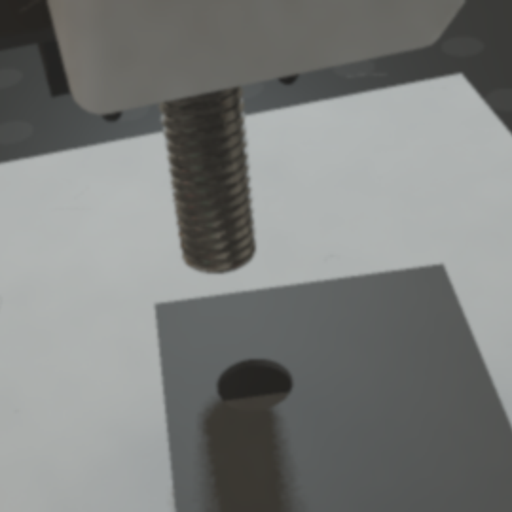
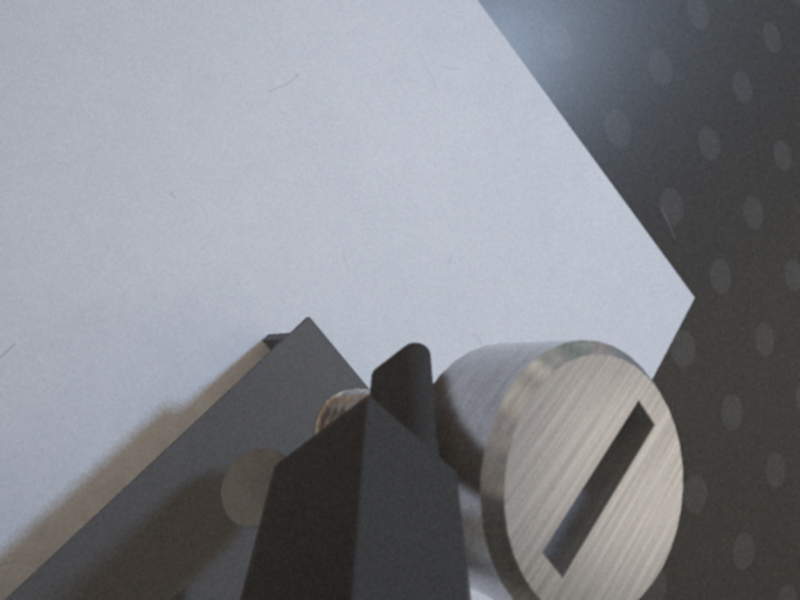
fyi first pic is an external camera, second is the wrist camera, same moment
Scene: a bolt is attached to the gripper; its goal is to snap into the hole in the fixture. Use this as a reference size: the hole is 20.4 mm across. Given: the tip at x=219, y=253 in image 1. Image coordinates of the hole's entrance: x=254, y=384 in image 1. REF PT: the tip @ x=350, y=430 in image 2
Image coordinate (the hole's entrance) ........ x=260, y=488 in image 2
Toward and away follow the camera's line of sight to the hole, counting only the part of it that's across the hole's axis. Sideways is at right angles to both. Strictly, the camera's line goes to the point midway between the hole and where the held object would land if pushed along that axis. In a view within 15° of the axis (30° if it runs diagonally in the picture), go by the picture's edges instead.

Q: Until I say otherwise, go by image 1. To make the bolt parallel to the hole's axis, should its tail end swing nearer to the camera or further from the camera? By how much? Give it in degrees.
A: 1.4° nearer
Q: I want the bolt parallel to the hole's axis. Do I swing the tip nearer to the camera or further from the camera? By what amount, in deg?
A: 1.4° further
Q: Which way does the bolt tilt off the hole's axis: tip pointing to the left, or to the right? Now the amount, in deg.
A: 0.0°
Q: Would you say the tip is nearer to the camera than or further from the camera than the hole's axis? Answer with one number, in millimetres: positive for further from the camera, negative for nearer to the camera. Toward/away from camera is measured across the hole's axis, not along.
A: 20
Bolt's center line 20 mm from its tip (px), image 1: x=211, y=186
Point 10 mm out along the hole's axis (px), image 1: x=251, y=356
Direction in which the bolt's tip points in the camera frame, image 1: [0.08, 0.71, 0.70]
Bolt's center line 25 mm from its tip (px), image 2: x=407, y=442
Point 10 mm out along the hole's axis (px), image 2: x=273, y=496
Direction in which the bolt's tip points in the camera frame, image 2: [-0.52, 0.08, 0.85]
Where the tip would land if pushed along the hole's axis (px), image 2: x=304, y=419
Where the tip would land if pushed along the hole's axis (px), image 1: x=229, y=337
